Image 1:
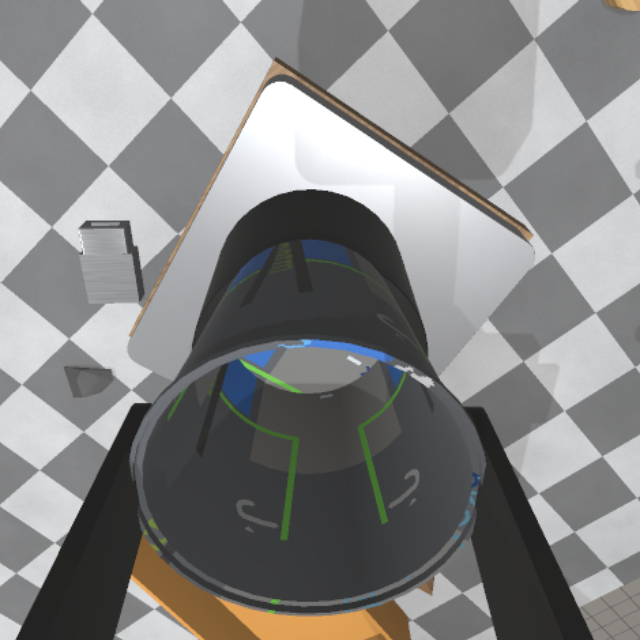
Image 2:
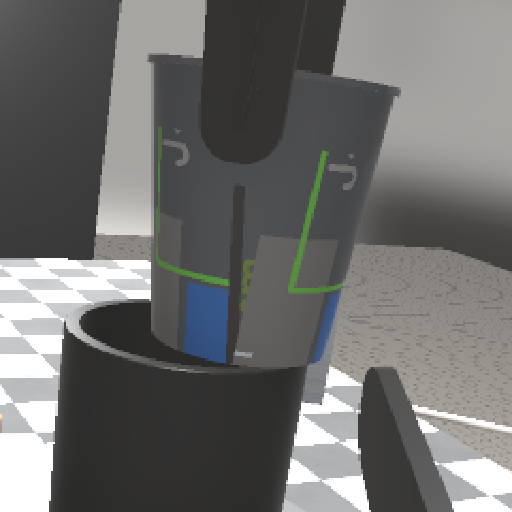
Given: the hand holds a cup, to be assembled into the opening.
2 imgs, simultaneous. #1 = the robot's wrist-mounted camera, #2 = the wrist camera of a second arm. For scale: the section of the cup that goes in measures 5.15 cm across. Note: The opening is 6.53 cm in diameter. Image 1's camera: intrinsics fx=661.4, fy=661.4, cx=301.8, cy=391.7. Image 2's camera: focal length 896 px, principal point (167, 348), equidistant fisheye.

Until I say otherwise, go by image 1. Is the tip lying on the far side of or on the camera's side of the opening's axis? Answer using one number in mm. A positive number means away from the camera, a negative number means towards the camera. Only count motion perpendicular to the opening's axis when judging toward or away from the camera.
-15.4

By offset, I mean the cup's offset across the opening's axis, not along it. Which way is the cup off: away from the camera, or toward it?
toward

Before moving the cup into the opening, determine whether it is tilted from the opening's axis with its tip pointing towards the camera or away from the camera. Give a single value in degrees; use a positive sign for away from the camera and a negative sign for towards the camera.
0

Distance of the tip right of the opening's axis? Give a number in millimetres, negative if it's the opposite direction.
-0.5
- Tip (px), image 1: (308, 322)
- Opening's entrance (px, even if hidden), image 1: (309, 365)
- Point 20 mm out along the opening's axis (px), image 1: (309, 400)
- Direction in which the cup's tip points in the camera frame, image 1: [0.01, -0.53, 0.85]
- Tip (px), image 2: (238, 339)
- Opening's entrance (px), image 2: (187, 331)
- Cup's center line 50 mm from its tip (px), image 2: (261, 171)
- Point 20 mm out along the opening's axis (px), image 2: (196, 266)
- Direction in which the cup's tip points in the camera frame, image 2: [-0.12, 0.95, 0.29]
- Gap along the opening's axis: 0.6 mm
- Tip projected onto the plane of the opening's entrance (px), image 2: (237, 340)
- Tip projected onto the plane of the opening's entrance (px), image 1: (308, 321)

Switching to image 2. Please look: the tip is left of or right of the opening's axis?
Right

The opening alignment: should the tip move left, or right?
Left

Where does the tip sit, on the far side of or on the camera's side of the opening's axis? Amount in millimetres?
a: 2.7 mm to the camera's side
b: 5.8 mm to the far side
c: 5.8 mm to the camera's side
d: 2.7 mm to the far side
a
